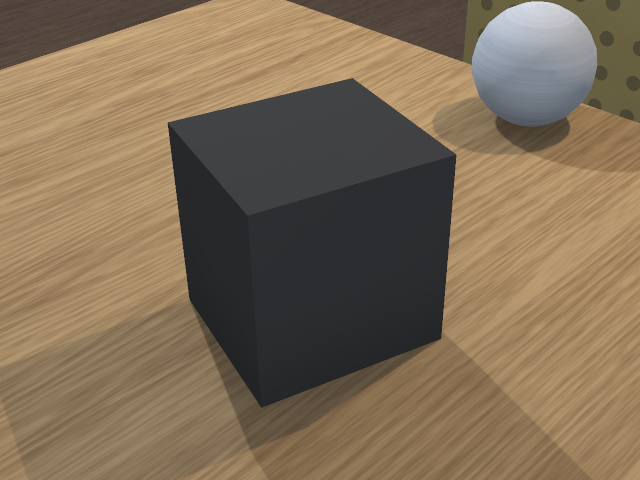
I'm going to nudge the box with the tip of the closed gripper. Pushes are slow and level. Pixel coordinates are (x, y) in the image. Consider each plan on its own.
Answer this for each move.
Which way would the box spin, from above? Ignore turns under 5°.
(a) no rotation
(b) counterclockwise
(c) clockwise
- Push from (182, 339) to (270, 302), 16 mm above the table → a
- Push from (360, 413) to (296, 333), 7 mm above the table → c
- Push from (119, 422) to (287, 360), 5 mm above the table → b
